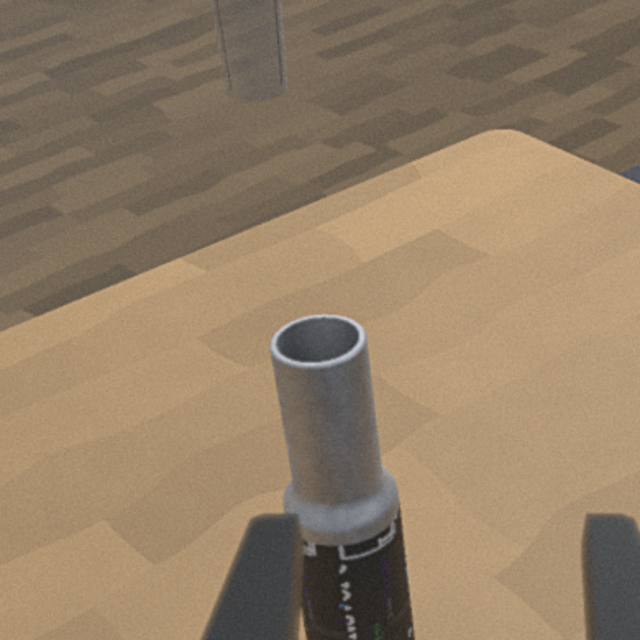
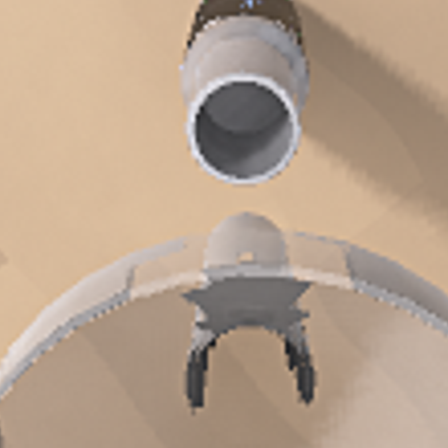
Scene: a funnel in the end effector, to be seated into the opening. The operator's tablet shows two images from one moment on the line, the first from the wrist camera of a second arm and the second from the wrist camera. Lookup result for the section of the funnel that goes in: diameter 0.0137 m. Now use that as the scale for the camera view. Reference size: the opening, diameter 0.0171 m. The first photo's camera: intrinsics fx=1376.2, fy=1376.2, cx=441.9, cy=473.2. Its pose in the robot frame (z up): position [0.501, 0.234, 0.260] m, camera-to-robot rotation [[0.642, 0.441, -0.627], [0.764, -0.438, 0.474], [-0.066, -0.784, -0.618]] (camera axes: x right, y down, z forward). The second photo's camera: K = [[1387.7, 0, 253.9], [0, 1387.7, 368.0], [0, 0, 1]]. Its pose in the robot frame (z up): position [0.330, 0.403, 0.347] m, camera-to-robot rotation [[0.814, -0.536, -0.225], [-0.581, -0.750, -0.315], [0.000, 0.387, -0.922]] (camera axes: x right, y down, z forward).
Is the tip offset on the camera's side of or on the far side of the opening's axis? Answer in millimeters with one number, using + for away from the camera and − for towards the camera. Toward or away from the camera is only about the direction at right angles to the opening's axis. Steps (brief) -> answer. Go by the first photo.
The first photo: tip at [256, 88], opening at [317, 339]
The second photo: tip at [246, 251], opening at [243, 130]
Let g be the gap along the axis, d the offset away from the first photo's camera, and s the offset to the right in the first photo
s ≈ -4.4 mm
In the first photo it looks 45.5 mm out along the axis: 0.85 g + 0.53 d = 45.5
In the second photo it looks 1.0 mm across the axis (right is positive): -0.99 d - 0.11 s = 1.0
Solving: g = 53.9 mm, d = -0.5 mm
Final answer: -0.5
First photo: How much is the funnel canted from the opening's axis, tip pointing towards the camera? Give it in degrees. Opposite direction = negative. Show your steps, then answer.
If it were straight, the funnel would be seen about 68° from end-on
It's seen about 67° from end-on
Its back end leans 68 - 67 = 1° towards the camera, so its tip points away from the camera
Final answer: -1
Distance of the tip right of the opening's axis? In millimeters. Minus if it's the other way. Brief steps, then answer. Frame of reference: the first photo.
Tip at [256, 88], opening at [317, 339]
Gap along the axis ≈ 54.0 mm
Pushed straight in, it lands at [296, 343]
Its miss has a component of 21.7 px left
Scale that way ≈ 4.94 px/mm
Offset = 21.7 / 4.94 = 4.4 mm
Final answer: -4.4
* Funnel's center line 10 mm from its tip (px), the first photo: [250, 34]
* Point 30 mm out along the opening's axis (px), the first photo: [298, 206]
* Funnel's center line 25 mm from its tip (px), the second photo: [248, 308]
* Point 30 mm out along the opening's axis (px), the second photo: [241, 175]
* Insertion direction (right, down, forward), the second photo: [0.00, -0.39, 0.92]
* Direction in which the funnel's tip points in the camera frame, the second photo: [-0.01, -0.36, 0.93]
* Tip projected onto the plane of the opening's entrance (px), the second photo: [248, 155]
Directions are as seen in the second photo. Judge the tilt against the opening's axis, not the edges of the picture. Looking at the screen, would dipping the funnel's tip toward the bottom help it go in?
No
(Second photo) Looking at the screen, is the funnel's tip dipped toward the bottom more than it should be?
Yes
